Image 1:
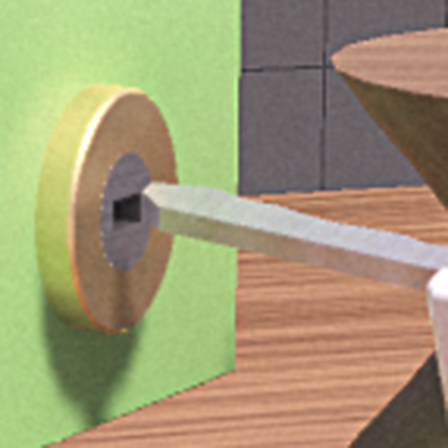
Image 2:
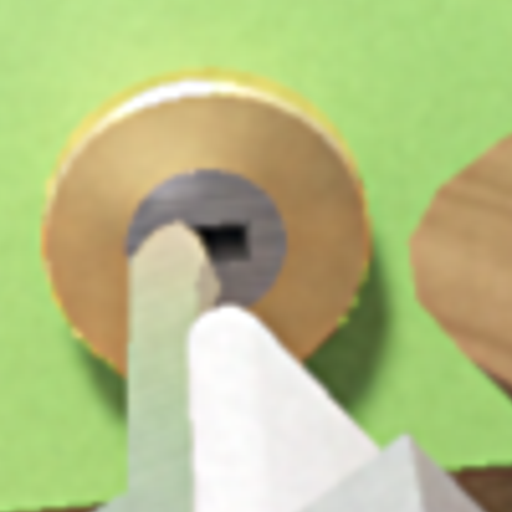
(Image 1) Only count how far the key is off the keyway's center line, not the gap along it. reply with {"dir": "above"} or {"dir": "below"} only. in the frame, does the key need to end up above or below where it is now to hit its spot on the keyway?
{"dir": "below"}
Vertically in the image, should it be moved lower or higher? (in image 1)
Lower
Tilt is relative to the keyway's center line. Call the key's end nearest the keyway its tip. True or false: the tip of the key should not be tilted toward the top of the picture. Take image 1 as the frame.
True
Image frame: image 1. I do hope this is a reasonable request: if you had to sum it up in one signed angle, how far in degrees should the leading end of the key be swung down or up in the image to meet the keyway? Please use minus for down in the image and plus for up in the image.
-6.7°
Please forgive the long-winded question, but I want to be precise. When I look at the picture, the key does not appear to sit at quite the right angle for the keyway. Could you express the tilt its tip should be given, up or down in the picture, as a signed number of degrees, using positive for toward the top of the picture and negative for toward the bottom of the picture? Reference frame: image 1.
-6.7°
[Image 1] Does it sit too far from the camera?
No.
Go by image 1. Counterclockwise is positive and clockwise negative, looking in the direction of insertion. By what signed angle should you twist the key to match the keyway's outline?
-17.3°
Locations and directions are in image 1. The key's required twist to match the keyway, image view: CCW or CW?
CW
